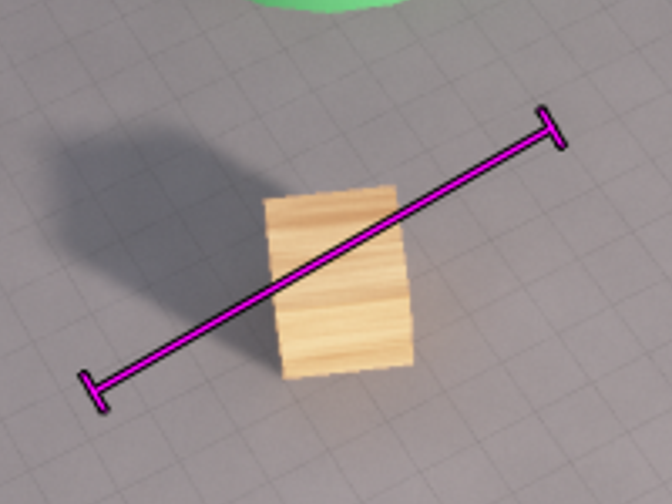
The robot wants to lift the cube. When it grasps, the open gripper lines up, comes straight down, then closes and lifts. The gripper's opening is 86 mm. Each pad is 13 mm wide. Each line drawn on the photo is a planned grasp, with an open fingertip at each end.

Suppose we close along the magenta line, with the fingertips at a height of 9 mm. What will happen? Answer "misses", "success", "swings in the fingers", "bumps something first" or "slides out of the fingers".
success
